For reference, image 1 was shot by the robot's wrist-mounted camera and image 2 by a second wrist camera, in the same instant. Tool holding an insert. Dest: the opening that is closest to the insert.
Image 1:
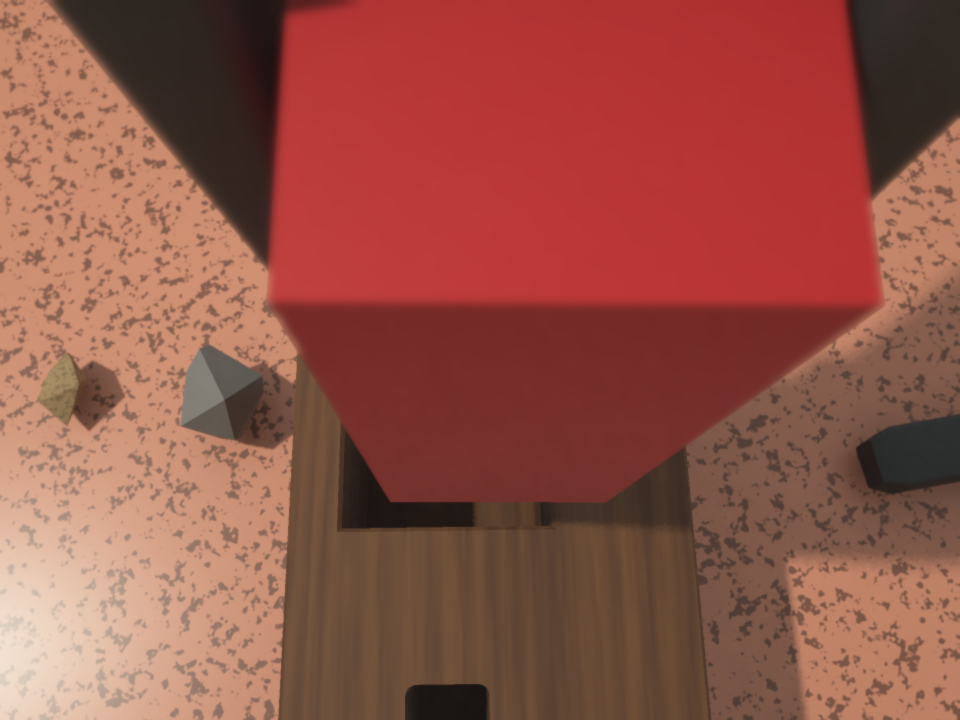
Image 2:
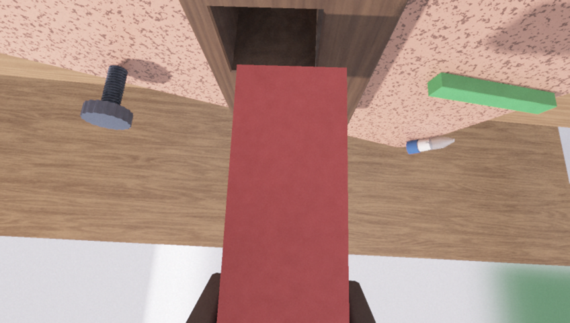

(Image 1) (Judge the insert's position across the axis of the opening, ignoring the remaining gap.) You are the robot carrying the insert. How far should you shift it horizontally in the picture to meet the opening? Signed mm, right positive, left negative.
-10.3 mm
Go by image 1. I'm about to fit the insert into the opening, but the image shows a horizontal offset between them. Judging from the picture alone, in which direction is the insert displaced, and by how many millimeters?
Right, 10.3 mm.
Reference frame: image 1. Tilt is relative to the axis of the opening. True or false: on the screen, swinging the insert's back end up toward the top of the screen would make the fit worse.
False
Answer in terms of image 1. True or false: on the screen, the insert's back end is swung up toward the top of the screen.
False
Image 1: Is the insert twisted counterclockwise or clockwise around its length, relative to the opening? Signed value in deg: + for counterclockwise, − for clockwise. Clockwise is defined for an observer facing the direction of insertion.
-1
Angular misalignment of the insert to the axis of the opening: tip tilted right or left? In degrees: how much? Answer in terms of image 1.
Left, 1°
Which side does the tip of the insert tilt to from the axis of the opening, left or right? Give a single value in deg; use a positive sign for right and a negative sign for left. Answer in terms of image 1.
-1
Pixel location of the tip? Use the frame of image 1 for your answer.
[497, 397]
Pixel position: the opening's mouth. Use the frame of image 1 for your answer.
[446, 424]
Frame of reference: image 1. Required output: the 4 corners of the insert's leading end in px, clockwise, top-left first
[395, 297], [597, 299], [605, 502], [390, 501]
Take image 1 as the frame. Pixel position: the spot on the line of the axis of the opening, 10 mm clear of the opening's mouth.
[444, 411]
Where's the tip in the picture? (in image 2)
[291, 90]
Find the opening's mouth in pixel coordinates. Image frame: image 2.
[270, 46]
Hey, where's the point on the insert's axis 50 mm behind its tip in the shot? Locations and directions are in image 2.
[287, 210]
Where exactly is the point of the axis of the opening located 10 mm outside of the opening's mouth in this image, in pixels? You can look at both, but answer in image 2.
[268, 66]
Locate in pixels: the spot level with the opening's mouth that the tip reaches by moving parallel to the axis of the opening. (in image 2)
[293, 47]
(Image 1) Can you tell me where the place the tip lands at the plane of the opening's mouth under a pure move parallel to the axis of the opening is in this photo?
[494, 425]
